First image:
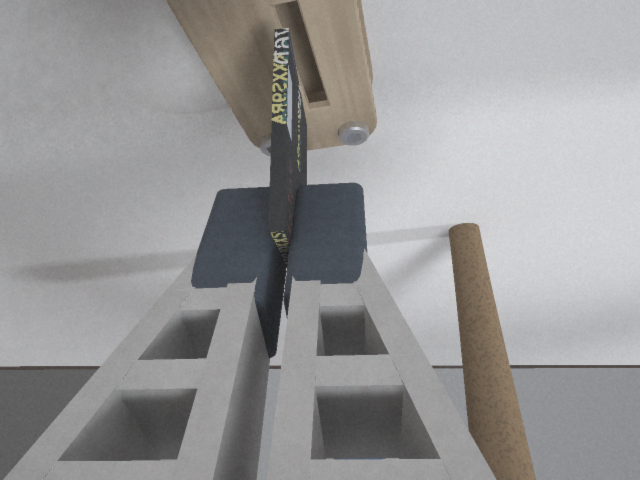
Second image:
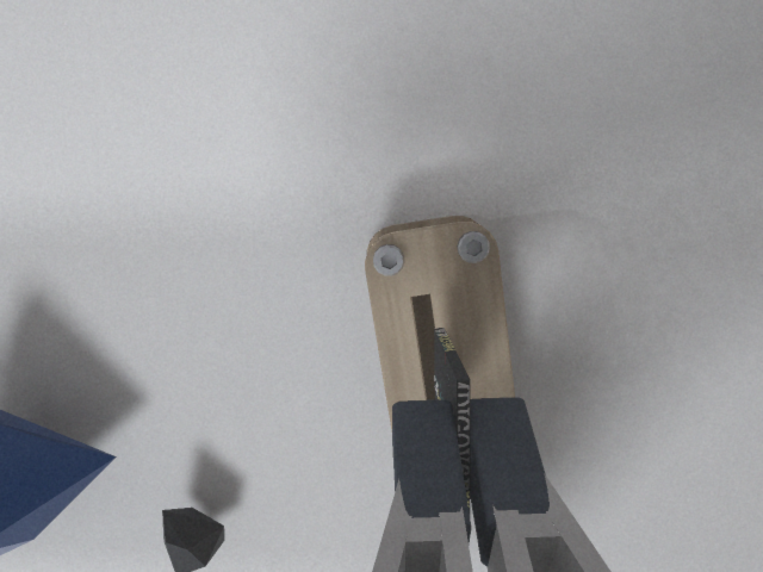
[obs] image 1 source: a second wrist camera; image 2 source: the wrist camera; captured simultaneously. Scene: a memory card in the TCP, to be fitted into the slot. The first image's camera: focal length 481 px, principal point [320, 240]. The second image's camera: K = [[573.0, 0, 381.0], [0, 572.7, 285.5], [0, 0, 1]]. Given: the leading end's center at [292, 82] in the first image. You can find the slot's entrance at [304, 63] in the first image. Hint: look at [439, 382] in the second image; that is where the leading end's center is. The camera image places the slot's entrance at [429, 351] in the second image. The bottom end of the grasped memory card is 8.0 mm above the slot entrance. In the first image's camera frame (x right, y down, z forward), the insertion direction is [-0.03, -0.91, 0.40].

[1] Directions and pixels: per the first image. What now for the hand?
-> Swing the memory card's rear end 3° nearer to the camera, pivoting on its leading end. Roll it 7° anticlockwise, as seen from its rear end. Shift the memory card 2.0 mm to the right and 4.0 mm further from the camera. Then push it straight in.
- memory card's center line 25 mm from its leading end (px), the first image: [291, 218]
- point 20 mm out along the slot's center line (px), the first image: [305, 155]
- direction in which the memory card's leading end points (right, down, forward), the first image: [-0.01, -0.93, 0.36]
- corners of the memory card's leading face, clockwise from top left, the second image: [434, 327], [444, 327], [445, 435], [435, 435]
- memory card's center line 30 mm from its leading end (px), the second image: [461, 447]
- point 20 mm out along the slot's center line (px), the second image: [437, 386]
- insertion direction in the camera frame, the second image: [0.00, -0.22, 0.98]
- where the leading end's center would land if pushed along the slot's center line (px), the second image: [436, 369]
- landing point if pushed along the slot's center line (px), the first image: [292, 46]
